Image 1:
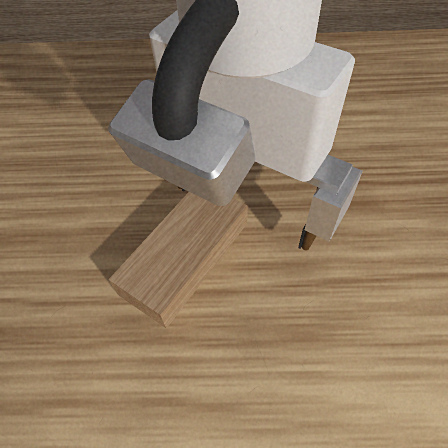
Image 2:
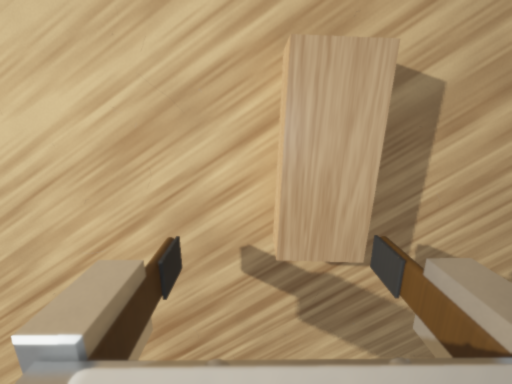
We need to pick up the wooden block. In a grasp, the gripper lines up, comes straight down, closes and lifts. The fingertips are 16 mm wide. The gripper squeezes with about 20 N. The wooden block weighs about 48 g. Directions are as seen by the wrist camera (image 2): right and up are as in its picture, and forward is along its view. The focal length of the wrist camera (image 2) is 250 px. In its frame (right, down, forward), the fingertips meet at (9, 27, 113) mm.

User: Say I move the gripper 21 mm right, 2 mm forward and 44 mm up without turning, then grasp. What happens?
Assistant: It's held firmly, and lifts cleanly.
